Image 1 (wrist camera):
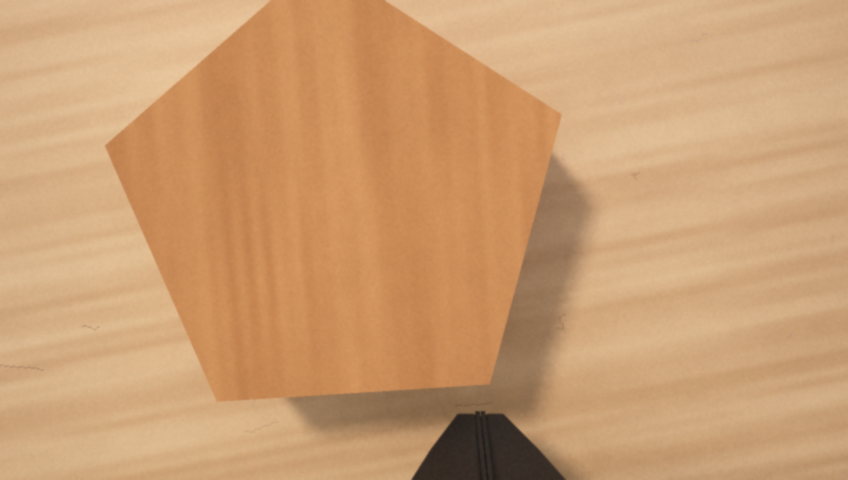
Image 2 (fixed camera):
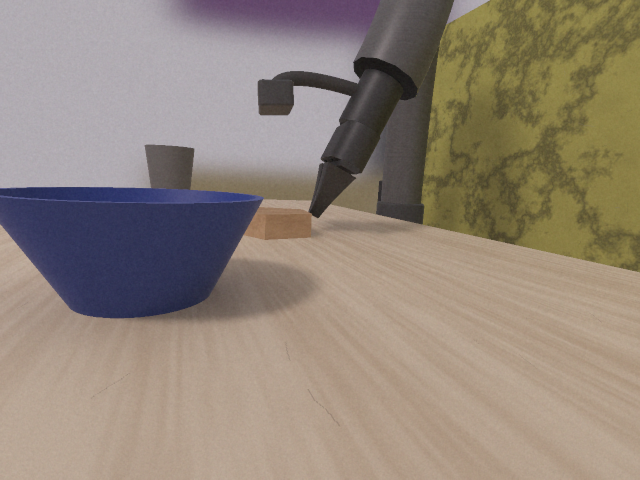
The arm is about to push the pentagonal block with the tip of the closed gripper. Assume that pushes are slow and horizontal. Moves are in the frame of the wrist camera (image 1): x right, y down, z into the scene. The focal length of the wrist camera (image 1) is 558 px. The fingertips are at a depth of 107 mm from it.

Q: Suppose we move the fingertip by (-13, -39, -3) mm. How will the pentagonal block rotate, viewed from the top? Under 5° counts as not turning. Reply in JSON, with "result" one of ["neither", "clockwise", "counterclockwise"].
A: {"result": "counterclockwise"}

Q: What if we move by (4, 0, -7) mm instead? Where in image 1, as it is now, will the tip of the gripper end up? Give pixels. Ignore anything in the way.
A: (506, 447)

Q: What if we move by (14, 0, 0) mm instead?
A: (551, 432)
